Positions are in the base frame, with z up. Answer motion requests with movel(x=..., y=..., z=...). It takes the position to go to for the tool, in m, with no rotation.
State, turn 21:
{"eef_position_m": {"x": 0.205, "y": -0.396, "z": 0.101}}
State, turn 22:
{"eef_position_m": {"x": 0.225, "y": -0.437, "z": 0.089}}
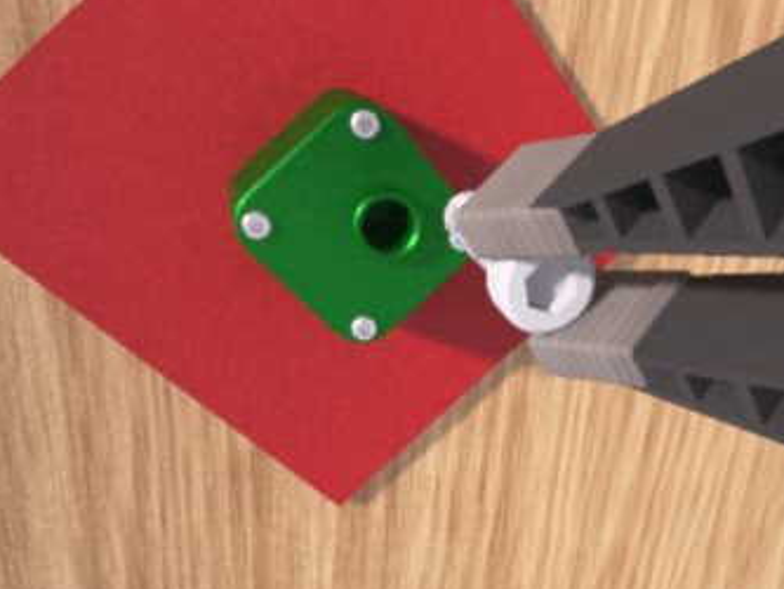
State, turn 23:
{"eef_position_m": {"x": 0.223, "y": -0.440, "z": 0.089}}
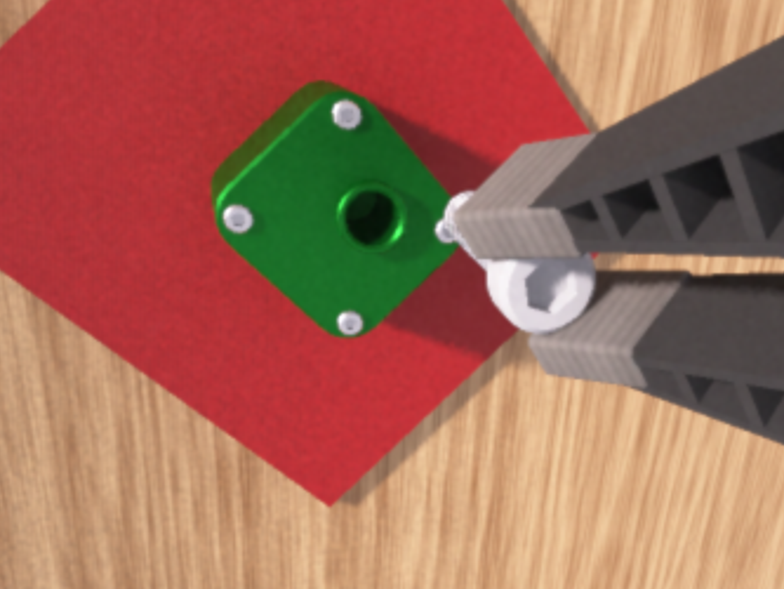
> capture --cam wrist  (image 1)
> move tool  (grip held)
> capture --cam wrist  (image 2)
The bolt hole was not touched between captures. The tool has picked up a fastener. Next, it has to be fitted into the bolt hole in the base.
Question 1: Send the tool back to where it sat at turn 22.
movel(x=0.225, y=-0.437, z=0.089)
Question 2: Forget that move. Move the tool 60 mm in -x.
movel(x=0.163, y=-0.440, z=0.089)
